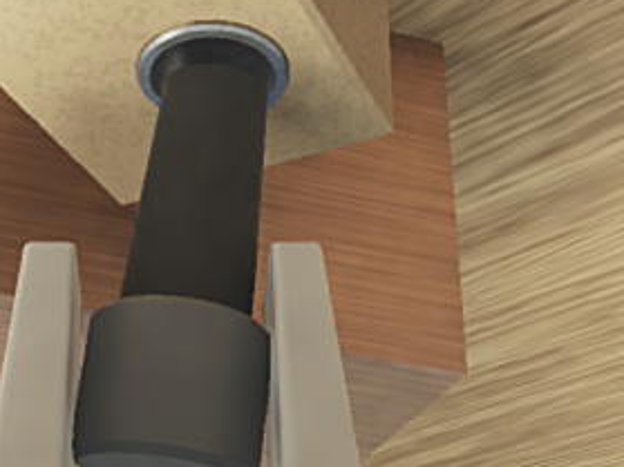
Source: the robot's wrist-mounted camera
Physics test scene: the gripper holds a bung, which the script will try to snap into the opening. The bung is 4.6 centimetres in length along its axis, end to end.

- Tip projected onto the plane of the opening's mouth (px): (216, 83)
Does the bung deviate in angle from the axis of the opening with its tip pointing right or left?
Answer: Right
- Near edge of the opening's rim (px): (213, 37)
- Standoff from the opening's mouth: 1.2 mm
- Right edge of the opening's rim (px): (275, 80)
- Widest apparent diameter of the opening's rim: 126 px
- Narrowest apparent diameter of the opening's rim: 80 px
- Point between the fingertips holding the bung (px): (172, 276)
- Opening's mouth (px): (212, 79)
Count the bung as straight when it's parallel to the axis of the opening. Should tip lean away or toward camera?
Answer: away
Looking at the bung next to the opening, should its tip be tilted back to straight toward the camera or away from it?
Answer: Its tip should be tilted back away from the camera.
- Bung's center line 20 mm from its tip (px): (193, 249)
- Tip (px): (216, 91)
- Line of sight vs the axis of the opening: 51.5°
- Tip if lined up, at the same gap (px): (212, 87)
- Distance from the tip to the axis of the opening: 0.9 mm
